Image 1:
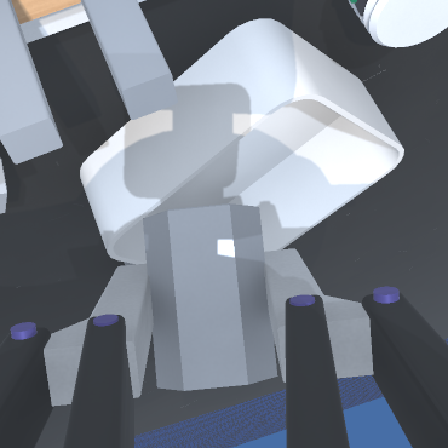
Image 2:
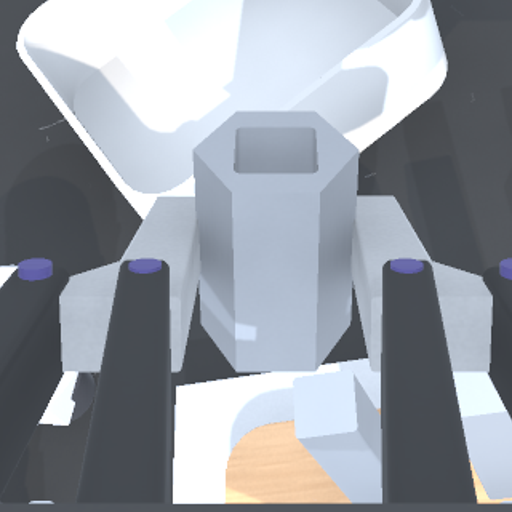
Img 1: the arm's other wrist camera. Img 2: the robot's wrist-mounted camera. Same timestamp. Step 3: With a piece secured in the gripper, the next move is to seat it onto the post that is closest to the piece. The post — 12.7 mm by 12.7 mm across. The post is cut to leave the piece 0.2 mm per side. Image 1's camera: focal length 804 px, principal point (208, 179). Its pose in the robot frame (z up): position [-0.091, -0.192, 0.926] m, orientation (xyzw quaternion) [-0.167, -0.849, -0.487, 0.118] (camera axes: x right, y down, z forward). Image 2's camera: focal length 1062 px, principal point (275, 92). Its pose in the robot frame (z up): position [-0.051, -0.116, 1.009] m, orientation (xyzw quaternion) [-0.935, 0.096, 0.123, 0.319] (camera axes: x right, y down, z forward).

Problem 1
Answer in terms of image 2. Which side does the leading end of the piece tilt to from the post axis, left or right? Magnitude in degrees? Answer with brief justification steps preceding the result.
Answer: Leading end at (275, 325)
30 mm back along its center line: (275, 188)
If it were straight, that would be at (219, 247)
The difference has a component of 48.8 px right
At about 6.04 px/mm, that's 48.8 / 6.04 = 8.1 mm
Its tail end leans asin(8.1 / 30) = 16° that way, so its leading end points left
Answer: left, 16°
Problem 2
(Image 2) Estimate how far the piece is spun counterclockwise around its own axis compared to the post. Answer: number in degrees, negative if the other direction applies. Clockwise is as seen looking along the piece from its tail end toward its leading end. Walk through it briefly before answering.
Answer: Across its leading end, its midline runs from (205, 325) to (345, 325)
Matched to the post, that would run from (205, 323) to (345, 326)
So it's rolled about 2° counterclockwise
Answer: +2
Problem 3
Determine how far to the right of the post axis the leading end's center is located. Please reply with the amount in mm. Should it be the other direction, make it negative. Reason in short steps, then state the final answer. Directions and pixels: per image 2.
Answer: Leading end at (275, 325), post at (324, 403)
Gap along the axis ≈ 33.5 mm
Pushed straight on, it lands at (324, 392)
Its miss has a component of 0.1 px left
Scale that way ≈ 4.85 px/mm
Offset = 0.1 / 4.85 = 0.0 mm
Answer: 0.0
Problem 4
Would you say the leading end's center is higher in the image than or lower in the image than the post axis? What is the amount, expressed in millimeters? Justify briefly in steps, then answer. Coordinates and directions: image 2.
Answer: Leading end at (275, 325), post at (324, 403)
Gap along the axis ≈ 33.5 mm
Pushed straight on, it lands at (324, 392)
Its miss has a component of 11.2 px toward the top of the picture
Scale that way ≈ 4.85 px/mm
Offset = 11.2 / 4.85 = 2.3 mm
Answer: higher, 2.3 mm
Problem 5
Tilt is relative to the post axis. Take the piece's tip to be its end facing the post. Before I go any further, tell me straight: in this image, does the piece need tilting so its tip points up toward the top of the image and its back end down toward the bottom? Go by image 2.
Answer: Yes
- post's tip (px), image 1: (150, 97)
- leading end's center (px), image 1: (200, 212)
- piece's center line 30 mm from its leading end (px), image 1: (213, 347)
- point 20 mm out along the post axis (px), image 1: (179, 160)
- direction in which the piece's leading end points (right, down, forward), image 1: [-0.10, -0.98, 0.15]
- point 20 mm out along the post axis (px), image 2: (297, 366)
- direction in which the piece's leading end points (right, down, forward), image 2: [0.00, 0.86, 0.51]
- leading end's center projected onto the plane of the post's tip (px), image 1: (152, 102)
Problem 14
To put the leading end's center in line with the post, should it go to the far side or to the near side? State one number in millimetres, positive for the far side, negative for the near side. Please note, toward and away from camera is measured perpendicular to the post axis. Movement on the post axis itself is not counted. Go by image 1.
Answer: -2.3
